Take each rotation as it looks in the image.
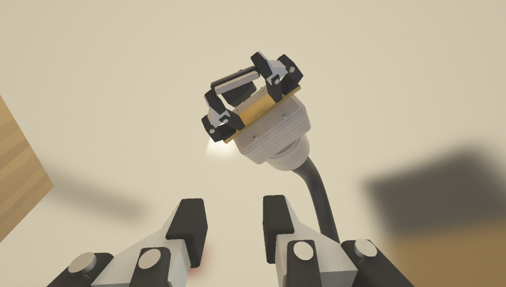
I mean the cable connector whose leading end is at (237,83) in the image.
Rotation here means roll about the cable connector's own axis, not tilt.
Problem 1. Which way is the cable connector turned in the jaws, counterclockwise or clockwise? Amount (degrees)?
16° clockwise
